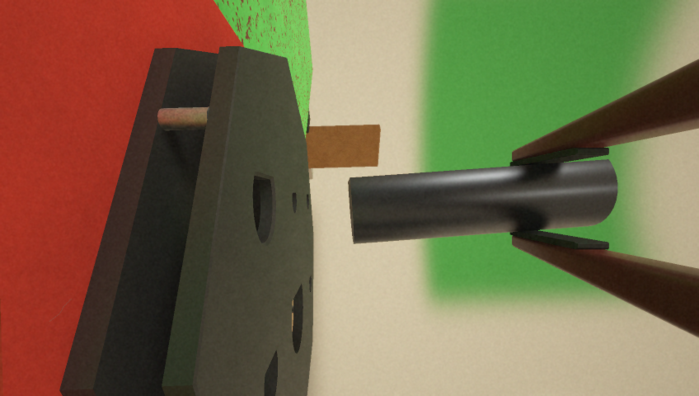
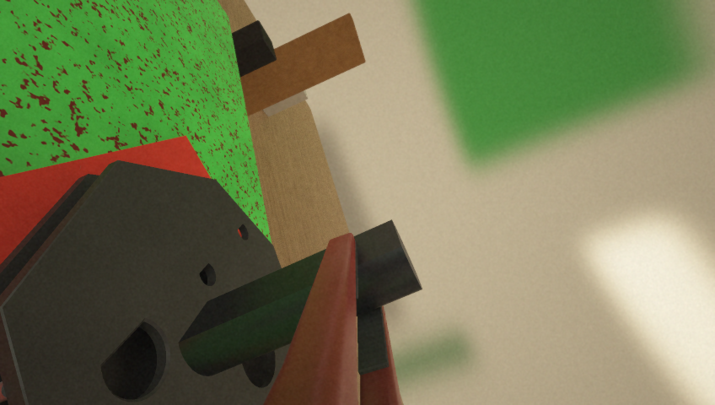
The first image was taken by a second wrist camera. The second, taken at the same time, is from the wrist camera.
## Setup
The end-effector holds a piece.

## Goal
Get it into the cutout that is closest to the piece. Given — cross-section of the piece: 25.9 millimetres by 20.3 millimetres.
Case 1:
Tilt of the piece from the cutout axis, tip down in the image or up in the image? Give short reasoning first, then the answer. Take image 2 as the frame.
Tip at [206, 335]
50 mm back along its center line: [334, 280]
If it were straight, that would be at [337, 286]
The difference has a component of 6.6 px up in the image
At about 3.1 px/mm, that's 6.6 / 3.1 = 2.1 mm
Its back end leans asin(2.1 / 50) = 2° that way, so its tip points down in the image
So: down

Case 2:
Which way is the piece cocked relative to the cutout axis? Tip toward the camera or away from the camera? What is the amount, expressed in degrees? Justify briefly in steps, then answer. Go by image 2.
Tip at [206, 335]
50 mm back along its center line: [334, 280]
If it were straight, that would be at [337, 286]
The difference has a component of 0.3 px toward the camera
At about 0.79 px/mm, that's 0.3 / 0.79 = 0.4 mm
Its back end leans asin(0.4 / 50) = 0° that way
So: 0°

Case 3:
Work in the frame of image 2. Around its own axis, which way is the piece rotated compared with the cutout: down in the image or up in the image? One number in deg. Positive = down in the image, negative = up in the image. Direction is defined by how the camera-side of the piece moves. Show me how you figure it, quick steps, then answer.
Across its tip, its midline runs from [189, 313] to [222, 356]
Matched to the cutout, that would run from [189, 313] to [222, 356]
So it's rolled about 0°
So: 0
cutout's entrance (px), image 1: [266, 201]
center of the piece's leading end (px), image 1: [350, 203]
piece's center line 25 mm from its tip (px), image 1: [428, 197]
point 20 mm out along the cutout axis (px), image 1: [329, 199]
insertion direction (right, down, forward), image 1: [-1.00, 0.03, -0.01]
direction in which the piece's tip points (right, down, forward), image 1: [-1.00, 0.07, -0.03]
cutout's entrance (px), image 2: [139, 357]
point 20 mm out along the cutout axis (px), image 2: [187, 338]
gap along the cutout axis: 26.7 mm
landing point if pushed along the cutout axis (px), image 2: [141, 360]
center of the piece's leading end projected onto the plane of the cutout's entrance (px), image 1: [266, 205]
